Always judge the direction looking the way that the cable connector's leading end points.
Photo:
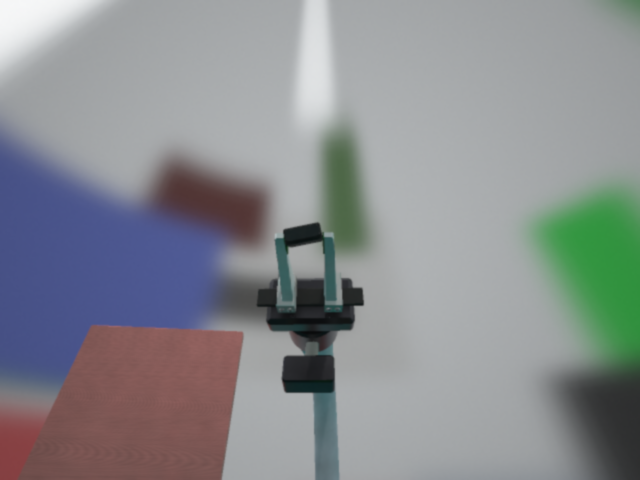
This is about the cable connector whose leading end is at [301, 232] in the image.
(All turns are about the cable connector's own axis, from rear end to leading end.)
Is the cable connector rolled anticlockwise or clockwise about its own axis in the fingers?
clockwise
